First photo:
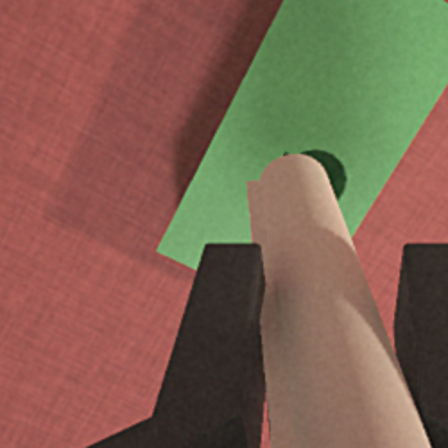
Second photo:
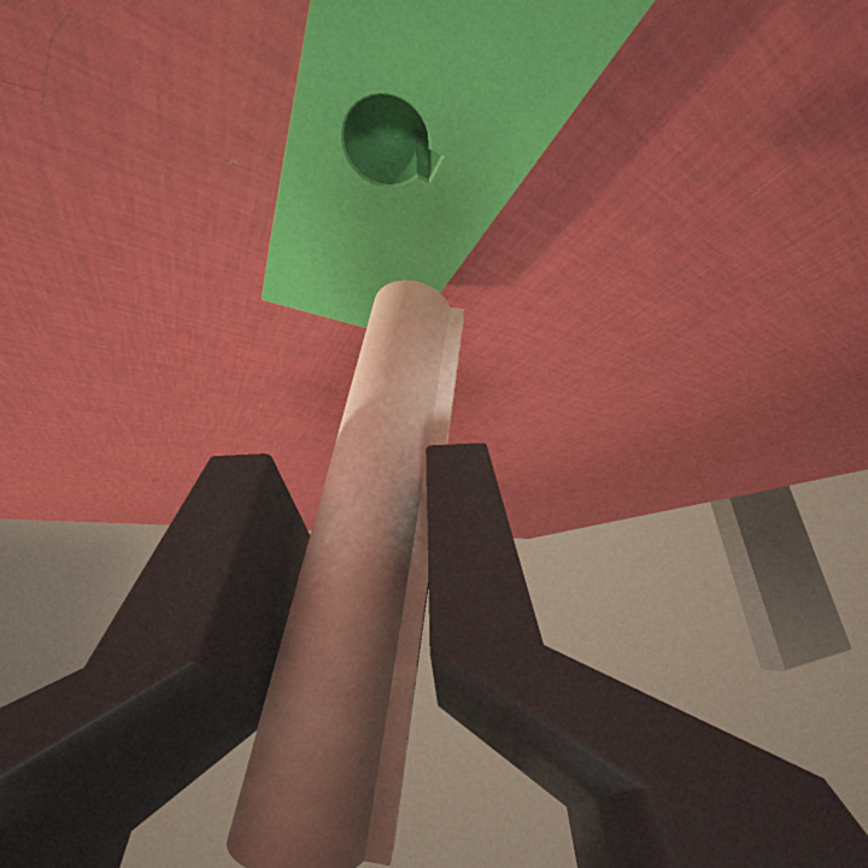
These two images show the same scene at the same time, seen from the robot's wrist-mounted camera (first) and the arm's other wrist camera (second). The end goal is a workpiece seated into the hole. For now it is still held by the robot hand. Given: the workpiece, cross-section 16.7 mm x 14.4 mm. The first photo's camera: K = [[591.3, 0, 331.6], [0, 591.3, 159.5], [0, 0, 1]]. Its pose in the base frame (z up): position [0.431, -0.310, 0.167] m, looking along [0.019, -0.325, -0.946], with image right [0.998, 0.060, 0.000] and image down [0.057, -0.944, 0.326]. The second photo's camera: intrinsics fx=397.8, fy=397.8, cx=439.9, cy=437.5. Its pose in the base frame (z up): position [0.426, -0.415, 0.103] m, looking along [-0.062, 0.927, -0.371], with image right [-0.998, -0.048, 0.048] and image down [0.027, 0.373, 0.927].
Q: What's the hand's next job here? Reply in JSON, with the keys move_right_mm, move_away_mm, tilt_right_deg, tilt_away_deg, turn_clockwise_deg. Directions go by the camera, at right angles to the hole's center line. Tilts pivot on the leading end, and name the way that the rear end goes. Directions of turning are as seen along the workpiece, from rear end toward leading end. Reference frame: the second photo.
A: {"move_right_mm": -4.4, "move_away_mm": -10.0, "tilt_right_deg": 10, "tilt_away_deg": 4, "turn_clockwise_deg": 29}
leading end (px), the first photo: [293, 185]
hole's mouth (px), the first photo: [314, 179]
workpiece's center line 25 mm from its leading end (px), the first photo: [310, 252]
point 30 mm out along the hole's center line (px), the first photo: [310, 229]
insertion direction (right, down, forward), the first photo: [0.00, -0.33, 0.95]
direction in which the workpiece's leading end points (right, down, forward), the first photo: [-0.17, -0.40, 0.90]
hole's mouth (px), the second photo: [386, 145]
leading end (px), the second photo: [412, 311]
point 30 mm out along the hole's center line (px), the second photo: [386, 266]
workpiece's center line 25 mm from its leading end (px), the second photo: [388, 429]
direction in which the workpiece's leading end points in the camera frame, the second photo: [0.13, -0.88, 0.45]
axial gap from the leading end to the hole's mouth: 30.8 mm
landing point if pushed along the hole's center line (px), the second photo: [409, 195]
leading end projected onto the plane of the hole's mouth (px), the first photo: [300, 141]
